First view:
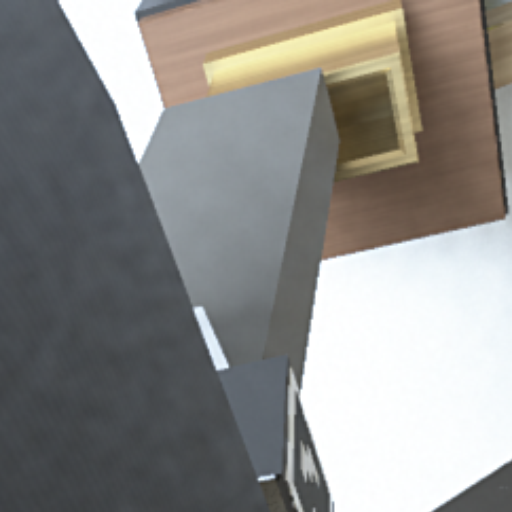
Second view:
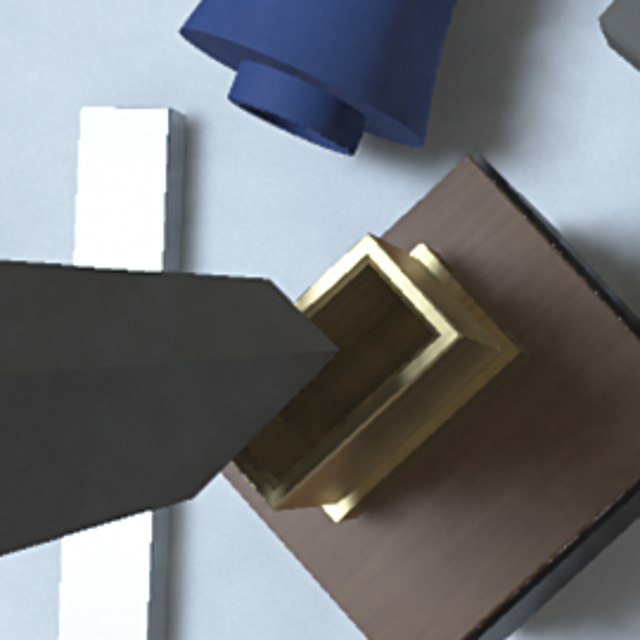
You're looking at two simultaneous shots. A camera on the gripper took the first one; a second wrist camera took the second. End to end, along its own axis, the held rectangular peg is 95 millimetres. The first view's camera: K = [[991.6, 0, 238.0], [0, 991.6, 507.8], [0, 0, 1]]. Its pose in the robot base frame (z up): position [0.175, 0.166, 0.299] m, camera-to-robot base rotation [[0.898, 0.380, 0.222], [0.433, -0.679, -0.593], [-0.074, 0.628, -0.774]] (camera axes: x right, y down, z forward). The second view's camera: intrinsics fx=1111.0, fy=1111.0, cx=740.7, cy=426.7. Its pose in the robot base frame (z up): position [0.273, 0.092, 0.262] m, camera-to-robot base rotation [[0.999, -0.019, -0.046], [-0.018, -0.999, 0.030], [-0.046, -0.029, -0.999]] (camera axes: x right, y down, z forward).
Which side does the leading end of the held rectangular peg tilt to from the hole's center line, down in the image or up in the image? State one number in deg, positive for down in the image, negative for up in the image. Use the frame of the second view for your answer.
-7
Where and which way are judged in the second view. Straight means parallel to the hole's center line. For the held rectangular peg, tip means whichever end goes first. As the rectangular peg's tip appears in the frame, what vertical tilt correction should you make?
Tip tilted down
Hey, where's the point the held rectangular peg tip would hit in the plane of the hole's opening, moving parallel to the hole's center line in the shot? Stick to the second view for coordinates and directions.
(242, 390)
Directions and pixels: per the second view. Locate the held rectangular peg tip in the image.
(235, 389)
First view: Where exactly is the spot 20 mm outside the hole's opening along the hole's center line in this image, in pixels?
(310, 171)
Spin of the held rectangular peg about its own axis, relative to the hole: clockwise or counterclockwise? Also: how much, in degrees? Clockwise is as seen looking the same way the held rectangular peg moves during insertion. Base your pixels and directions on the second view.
Counterclockwise, 1 degree
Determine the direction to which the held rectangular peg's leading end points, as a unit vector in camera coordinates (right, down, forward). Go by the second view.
[0.05, -0.10, 0.99]
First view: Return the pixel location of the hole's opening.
(312, 134)
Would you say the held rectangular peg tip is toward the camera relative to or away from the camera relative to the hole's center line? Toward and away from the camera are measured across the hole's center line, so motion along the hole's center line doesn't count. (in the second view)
Away
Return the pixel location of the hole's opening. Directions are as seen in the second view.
(320, 371)
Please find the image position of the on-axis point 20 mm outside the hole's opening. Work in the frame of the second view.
(255, 359)
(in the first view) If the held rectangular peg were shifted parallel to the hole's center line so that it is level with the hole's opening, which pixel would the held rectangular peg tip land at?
(252, 118)
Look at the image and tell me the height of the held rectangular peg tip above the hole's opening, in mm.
2.1 mm
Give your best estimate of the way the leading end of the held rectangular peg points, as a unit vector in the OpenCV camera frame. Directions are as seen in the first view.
[0.14, -0.71, 0.69]
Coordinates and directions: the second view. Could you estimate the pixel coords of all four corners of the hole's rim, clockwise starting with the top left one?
(209, 407), (366, 261), (432, 334), (274, 481)
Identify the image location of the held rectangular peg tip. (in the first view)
(251, 121)
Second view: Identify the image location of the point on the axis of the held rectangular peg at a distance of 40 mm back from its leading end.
(52, 412)
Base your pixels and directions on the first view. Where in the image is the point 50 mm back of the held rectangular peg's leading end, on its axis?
(211, 259)
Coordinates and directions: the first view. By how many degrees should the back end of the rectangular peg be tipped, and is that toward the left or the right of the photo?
3°, toward the right.
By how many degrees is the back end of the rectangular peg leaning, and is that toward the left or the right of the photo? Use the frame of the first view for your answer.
3°, toward the left.
